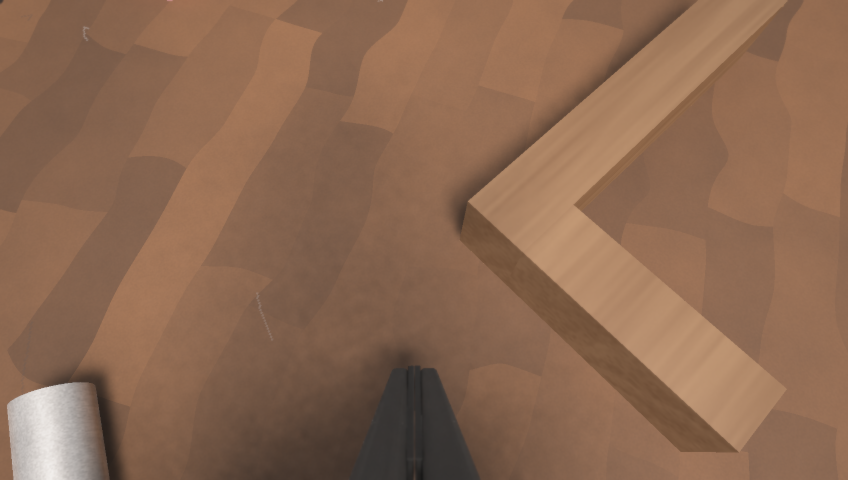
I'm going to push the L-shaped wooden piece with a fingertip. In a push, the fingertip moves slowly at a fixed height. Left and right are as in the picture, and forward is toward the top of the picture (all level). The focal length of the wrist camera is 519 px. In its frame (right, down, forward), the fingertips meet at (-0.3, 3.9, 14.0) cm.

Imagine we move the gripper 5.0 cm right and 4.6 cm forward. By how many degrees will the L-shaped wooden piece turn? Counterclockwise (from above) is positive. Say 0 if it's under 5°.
0

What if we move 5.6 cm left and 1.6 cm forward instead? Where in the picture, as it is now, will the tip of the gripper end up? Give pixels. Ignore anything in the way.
(215, 326)
